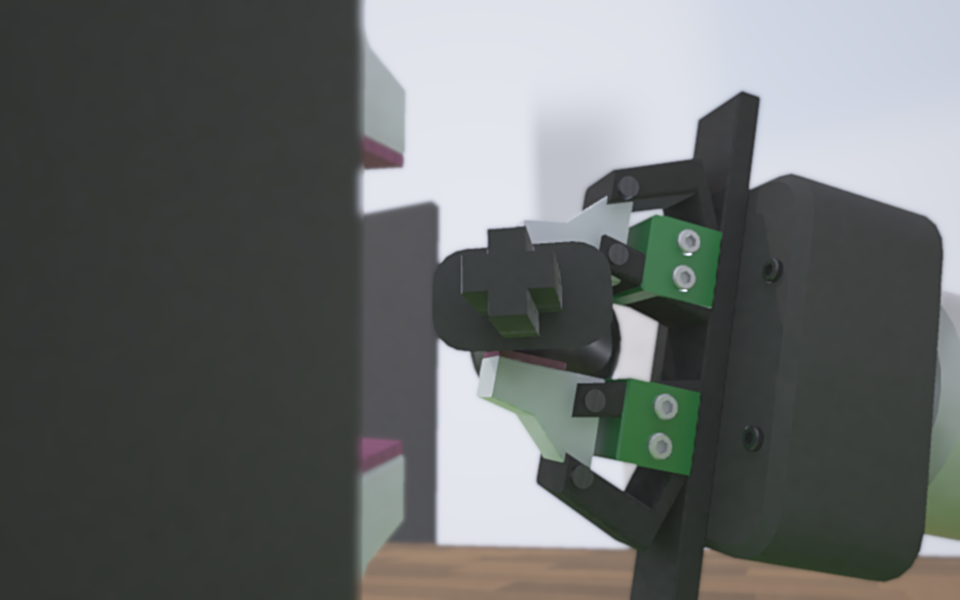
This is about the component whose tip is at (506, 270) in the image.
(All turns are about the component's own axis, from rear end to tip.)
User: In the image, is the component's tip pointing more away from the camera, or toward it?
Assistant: Toward

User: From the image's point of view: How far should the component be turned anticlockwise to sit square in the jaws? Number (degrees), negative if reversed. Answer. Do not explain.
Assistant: -11.9
